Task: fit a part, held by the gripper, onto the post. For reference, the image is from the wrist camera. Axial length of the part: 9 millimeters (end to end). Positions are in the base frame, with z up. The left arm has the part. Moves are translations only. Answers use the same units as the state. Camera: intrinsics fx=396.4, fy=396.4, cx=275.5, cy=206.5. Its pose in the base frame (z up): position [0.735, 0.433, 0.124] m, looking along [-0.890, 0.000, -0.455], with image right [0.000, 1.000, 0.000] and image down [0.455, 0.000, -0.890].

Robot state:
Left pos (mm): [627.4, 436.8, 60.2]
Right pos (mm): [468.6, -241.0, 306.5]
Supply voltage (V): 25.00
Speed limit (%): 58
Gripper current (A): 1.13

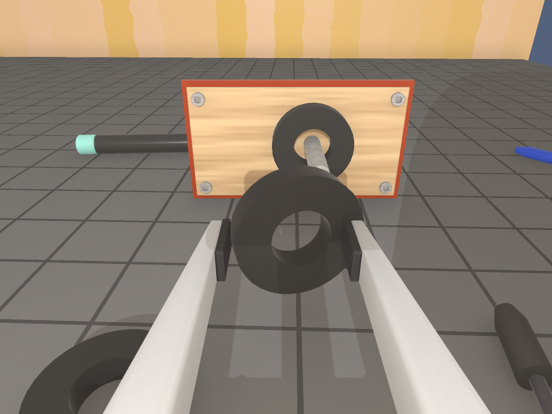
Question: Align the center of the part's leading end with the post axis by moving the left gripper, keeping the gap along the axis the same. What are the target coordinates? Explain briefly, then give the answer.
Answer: Now at [627.4, 436.8, 60.2]
Move by [0.0, 13.3, -0.6]
x: 627.4 + 0.0 = 627.4
y: 436.8 + 13.3 = 450.1
z: 60.2 - 0.6 = 59.6
Answer: [627.4, 450.1, 59.6]
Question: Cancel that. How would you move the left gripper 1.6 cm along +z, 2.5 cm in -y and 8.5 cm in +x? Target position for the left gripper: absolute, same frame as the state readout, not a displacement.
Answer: [712.4, 411.8, 76.2]
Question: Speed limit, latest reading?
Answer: 58%
